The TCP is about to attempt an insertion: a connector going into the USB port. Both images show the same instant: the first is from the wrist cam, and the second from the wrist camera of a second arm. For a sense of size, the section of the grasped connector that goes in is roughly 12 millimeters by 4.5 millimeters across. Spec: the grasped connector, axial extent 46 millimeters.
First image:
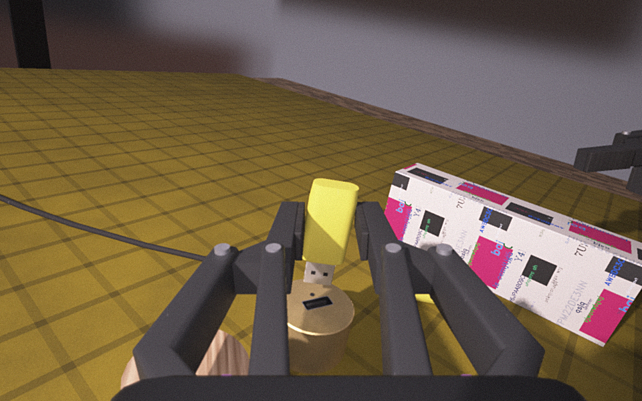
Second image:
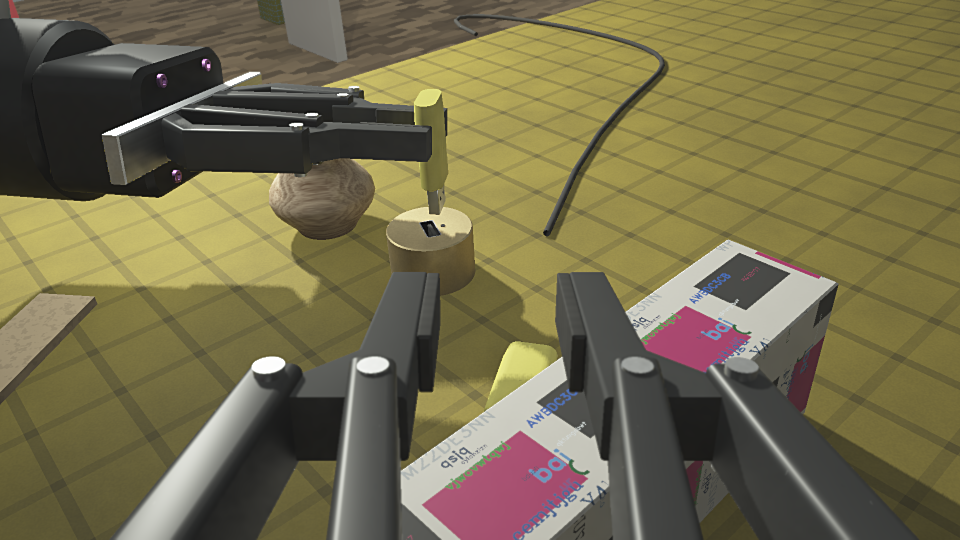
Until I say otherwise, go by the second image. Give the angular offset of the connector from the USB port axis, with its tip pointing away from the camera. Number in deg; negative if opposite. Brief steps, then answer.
If it were straight, the connector would be seen about 61° from end-on
It's seen about 61° from end-on
Its top leans 61 - 61 = 0°
Answer: 0

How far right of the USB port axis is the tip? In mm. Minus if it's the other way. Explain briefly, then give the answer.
Tip at (437, 207), USB port at (430, 228)
Gap along the axis ≈ 9.0 mm
Pushed straight in, it lands at (439, 227)
Its miss has a component of 9.2 px right
Scale that way ≈ 2.46 px/mm
Offset = 9.2 / 2.46 = 3.7 mm
Answer: 3.7

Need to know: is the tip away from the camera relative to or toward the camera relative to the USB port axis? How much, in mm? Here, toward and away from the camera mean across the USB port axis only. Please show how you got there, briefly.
The second image: tip at (437, 207), USB port at (430, 228)
The first image: tip at (317, 281), USB port at (317, 302)
Let g be the gap along the axis, d the offset away from the second image's camera, and s the offset to the right in the second image
s ≈ 3.7 mm
In the second image it looks 8.2 mm out along the axis: 0.86 g + 0.5 d = 8.2
In the first image it looks -2.0 mm across the axis (right is positive): -0.93 d - 0.36 s = -2.0
Solving: g = 9.1 mm, d = 0.7 mm
Answer: Away, 0.7 mm

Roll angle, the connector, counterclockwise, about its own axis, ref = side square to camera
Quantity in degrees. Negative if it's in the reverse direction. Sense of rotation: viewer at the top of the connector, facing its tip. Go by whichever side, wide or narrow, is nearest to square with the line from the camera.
-14

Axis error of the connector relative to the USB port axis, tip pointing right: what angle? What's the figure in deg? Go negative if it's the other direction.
0

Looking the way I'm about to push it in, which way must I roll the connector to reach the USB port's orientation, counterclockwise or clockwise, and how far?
Counterclockwise, 28°.

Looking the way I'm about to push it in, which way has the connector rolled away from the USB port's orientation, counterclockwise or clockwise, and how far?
Clockwise, 28°.
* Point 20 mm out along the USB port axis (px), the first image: (325, 265)
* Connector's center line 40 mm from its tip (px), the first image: (333, 199)
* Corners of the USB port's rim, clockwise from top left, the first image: (302, 301), (327, 296), (333, 303), (307, 310)
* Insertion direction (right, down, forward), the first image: [-0.16, 0.89, 0.42]
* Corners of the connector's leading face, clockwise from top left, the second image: (434, 200), (445, 200), (440, 215), (428, 214)
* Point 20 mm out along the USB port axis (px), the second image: (425, 184)
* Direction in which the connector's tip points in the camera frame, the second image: [0.05, 0.83, 0.56]
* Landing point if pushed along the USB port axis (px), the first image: (314, 297)

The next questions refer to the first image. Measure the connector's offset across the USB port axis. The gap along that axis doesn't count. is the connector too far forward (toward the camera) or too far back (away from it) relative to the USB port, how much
too far back, 3.3 mm

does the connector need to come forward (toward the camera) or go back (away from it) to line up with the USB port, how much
forward, 3.3 mm
